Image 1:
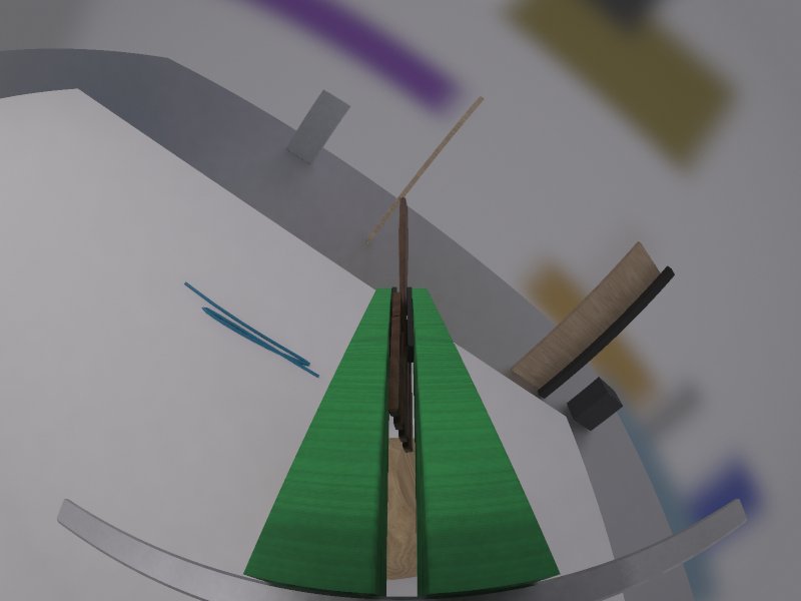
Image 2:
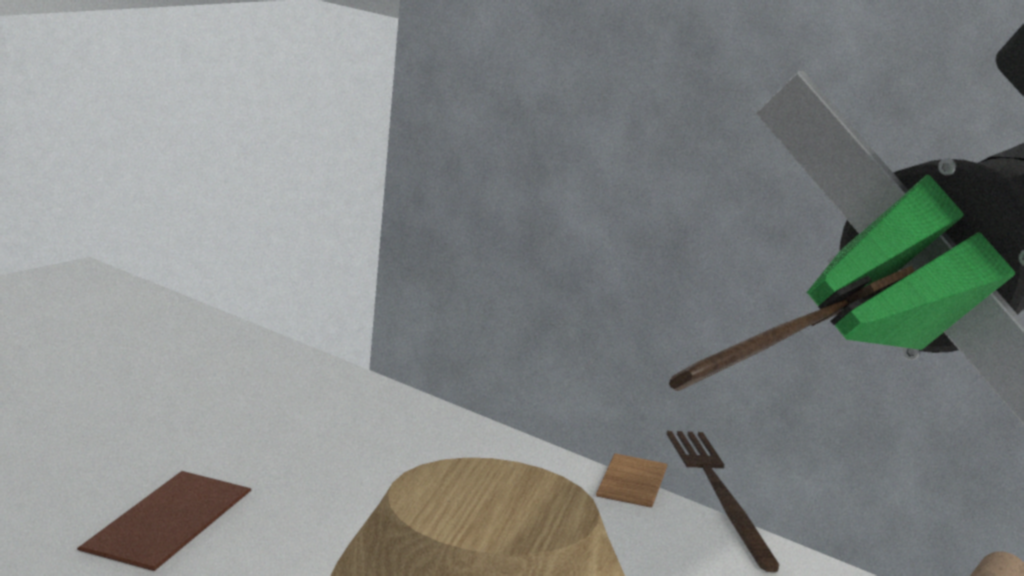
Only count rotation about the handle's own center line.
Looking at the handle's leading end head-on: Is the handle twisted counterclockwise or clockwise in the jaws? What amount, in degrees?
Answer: clockwise, 10 degrees
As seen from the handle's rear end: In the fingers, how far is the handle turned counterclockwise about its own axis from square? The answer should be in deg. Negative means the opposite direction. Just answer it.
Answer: +10
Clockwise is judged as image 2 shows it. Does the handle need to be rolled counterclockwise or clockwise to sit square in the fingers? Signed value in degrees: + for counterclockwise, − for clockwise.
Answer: +10
